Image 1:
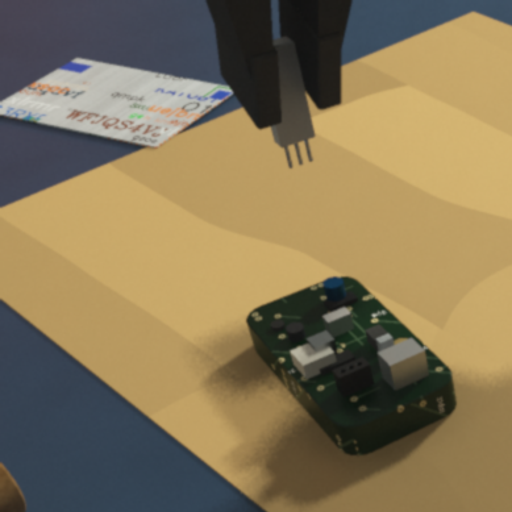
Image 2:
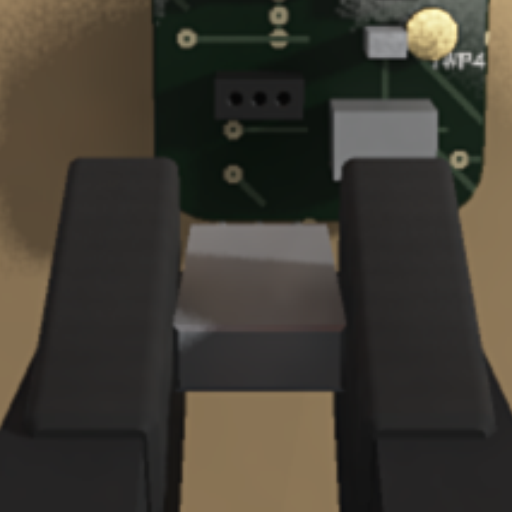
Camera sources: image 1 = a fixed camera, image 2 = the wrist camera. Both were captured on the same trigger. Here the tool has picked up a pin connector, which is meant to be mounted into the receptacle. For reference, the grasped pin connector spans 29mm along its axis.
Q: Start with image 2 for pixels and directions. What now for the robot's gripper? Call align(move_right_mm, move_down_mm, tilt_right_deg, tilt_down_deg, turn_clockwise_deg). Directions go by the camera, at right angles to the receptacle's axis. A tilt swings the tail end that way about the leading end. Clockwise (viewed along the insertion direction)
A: align(0.0, 0.1, 0, 0, 0)
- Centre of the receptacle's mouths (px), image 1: [351, 367]
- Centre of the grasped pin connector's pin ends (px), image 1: [301, 163]
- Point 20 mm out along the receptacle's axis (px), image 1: [336, 308]
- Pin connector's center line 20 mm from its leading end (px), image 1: [281, 82]
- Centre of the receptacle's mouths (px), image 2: [259, 99]
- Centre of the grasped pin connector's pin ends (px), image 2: [258, 229]
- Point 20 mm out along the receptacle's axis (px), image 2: [259, 130]
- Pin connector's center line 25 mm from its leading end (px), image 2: [259, 337]
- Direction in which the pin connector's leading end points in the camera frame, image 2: [0.00, -0.23, 0.97]
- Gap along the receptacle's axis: 6.16 cm
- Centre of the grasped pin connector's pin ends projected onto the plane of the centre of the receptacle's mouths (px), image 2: [259, 97]
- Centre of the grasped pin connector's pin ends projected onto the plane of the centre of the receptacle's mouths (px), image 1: [350, 367]
